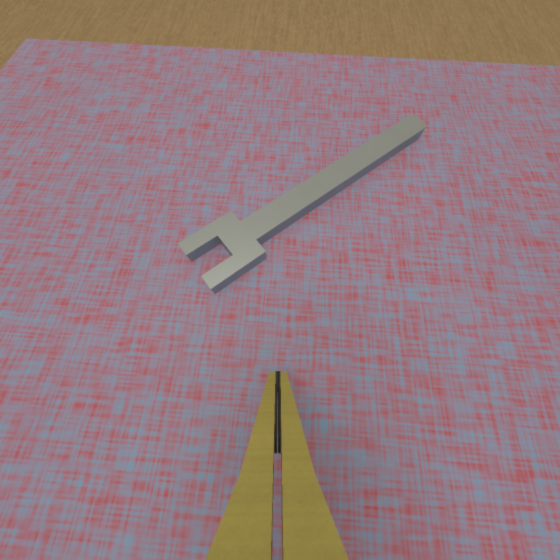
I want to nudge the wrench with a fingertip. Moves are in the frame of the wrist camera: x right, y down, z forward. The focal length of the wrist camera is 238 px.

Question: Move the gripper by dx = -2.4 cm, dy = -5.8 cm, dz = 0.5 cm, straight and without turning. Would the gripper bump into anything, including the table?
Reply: No.
